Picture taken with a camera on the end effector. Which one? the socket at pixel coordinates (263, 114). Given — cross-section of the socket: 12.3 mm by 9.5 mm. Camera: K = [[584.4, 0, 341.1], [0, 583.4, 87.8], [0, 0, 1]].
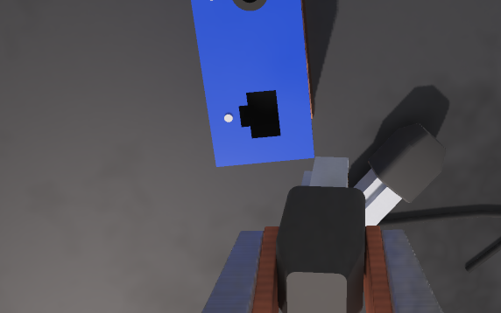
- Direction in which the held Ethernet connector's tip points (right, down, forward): [0.05, -0.34, 0.94]
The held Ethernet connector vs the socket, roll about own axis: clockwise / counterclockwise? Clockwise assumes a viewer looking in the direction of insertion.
Clockwise
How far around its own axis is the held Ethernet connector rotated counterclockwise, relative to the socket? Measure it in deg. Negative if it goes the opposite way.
-4.4
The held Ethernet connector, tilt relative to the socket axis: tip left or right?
Right
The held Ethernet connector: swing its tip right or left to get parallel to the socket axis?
Left
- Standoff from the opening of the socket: 30.2 mm
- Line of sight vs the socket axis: 22.2°
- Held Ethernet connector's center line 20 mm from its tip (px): [324, 240]
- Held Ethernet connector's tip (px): [331, 182]
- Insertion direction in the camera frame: [-0.08, -0.33, 0.94]
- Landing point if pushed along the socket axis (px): [323, 123]
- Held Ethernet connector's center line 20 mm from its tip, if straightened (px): [339, 239]
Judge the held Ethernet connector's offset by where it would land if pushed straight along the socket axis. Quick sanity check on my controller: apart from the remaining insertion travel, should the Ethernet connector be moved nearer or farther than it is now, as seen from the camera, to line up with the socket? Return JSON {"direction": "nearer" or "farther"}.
{"direction": "nearer"}
